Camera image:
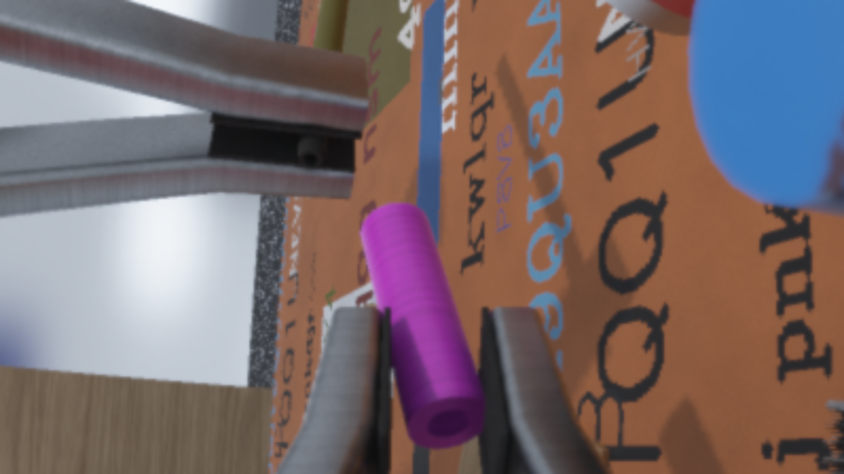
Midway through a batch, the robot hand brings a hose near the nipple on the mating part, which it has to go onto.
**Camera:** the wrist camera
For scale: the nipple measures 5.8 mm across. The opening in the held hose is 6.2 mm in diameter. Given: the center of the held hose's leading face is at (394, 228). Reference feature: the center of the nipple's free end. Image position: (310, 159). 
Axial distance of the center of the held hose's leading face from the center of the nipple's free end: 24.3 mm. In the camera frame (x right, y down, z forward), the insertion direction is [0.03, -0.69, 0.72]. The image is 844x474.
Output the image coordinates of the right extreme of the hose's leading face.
(428, 227)

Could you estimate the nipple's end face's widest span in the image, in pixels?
23 px

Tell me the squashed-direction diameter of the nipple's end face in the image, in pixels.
19 px

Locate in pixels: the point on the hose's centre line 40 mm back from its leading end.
(445, 411)

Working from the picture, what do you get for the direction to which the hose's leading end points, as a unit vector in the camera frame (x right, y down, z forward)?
[-0.16, -0.70, 0.69]

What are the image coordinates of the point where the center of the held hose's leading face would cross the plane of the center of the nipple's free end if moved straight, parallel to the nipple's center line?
(395, 149)

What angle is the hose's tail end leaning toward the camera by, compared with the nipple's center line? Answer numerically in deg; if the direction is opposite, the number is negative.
-1

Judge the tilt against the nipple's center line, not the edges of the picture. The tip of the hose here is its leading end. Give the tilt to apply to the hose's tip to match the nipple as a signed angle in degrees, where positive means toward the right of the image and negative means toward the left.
+11°

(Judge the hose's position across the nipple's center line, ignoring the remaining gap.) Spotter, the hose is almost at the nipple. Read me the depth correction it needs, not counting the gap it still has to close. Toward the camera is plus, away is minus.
-3.9 mm

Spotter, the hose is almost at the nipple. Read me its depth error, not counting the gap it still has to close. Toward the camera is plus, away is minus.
+3.9 mm

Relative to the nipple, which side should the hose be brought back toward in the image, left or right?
Left

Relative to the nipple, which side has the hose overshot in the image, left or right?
Right
